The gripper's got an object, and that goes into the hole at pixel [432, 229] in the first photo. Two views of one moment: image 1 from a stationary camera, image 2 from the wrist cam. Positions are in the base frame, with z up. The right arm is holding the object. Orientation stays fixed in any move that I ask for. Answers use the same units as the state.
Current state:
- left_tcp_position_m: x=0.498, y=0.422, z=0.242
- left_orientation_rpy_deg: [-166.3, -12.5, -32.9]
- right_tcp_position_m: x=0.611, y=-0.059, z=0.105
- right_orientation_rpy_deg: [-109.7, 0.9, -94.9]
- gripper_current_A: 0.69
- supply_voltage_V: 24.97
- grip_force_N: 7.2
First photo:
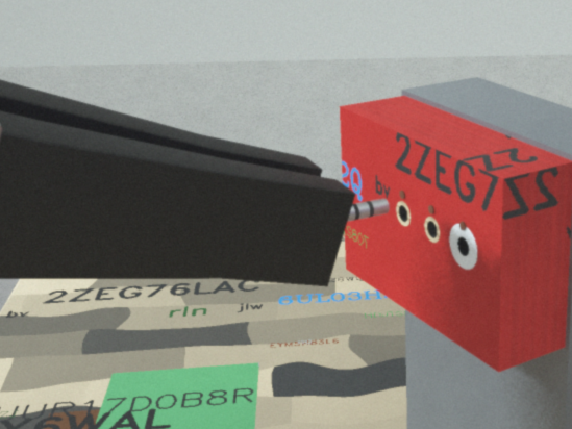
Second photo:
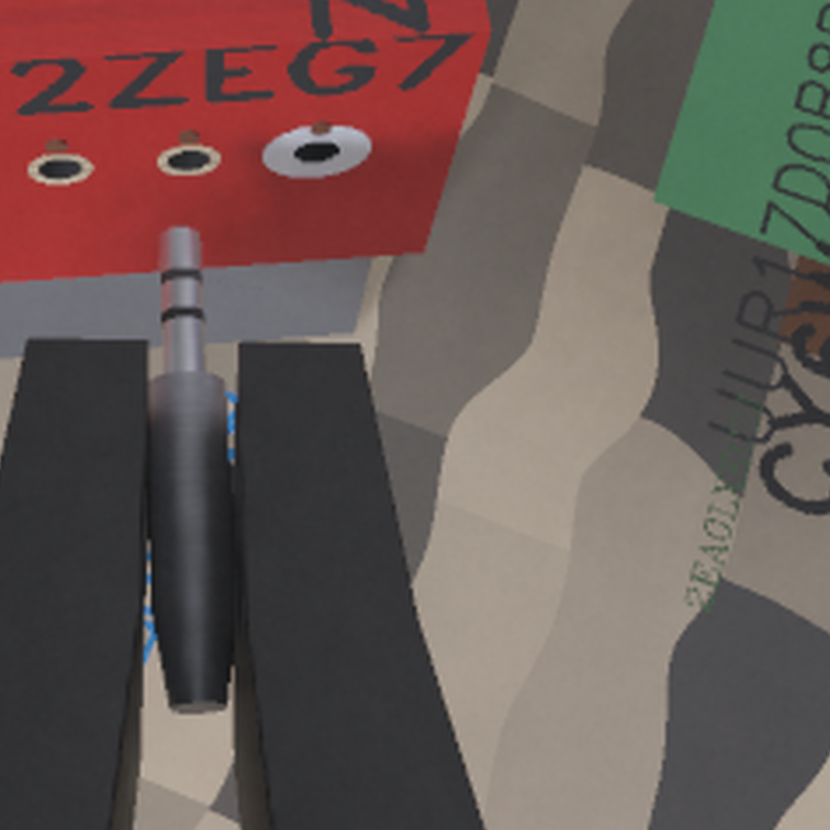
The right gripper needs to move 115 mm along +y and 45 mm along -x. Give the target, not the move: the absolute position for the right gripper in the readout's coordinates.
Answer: x=0.566, y=0.056, z=0.105
